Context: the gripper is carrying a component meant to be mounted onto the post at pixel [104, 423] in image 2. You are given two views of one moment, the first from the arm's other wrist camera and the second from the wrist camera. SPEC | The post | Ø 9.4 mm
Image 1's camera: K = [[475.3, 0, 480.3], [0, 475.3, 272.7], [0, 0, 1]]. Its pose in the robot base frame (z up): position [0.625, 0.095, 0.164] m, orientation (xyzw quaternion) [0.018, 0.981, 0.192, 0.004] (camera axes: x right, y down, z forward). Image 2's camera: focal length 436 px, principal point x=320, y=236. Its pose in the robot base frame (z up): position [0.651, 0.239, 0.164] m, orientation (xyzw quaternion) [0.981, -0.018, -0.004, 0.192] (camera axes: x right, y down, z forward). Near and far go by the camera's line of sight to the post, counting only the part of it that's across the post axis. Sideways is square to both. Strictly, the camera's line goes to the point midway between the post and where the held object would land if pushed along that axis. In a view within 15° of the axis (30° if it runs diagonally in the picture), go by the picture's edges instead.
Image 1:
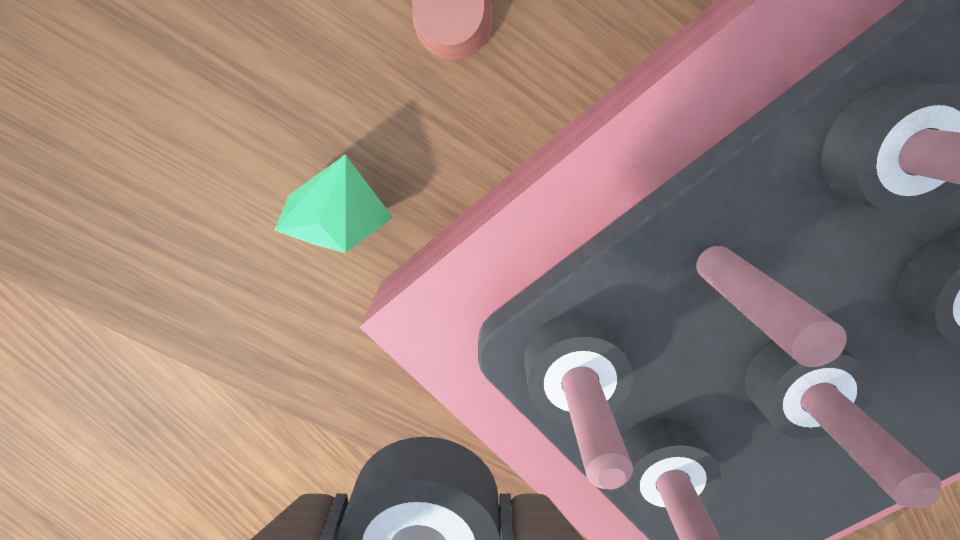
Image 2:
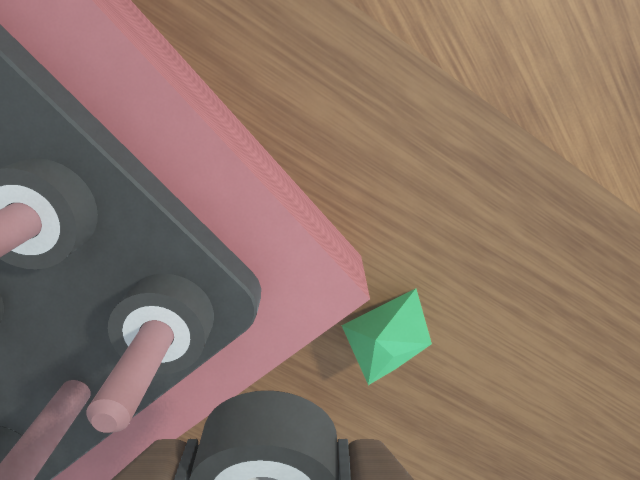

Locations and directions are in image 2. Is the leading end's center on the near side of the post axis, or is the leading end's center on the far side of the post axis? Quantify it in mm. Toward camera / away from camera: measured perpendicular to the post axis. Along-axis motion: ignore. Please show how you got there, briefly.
Image 2: leading end at x=270, y=434, post at x=104, y=423
Image 1: leading end at x=426, y=496, post at x=612, y=479
Let g be the gap along the axis, d the offset away from image 2's camera, and s the offset to the right in image 2
s ≈ 33.5 mm
In image 2 it looks -10.1 mm out along the axis: 0.77 g + 0.63 d - 0.12 s = -10.1
In image 1 it looks -5.2 mm out along the axis: 0.73 g - 0.51 d - 0.45 s = -5.2
Solving: g = 3.7 mm, d = -14.1 mm
Answer: near side, 14.1 mm
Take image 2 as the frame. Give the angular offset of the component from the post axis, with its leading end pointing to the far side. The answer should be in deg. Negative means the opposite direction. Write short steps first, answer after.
If it were straight, the component would be seen about 47° from end-on
It's seen about 53° from end-on
Its rear end leans 53 - 47 = 6° to the far side, so its leading end points to the near side
Answer: -6
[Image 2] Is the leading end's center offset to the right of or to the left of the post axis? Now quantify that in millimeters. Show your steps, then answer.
Leading end at x=270, y=434, post at x=104, y=423
Gap along the axis ≈ 3.6 mm
Pushed straight on, it lands at x=272, y=421
Its miss has a component of 158.0 px right
Scale that way ≈ 4.72 px/mm
Offset = 158.0 / 4.72 = 33.5 mm
Answer: right, 33.5 mm
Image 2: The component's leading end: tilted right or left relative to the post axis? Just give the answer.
left
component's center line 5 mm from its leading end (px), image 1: x=423, y=516
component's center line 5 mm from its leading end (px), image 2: x=268, y=456
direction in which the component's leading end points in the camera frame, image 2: [0.00, -0.48, 0.88]
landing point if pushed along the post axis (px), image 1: x=428, y=481
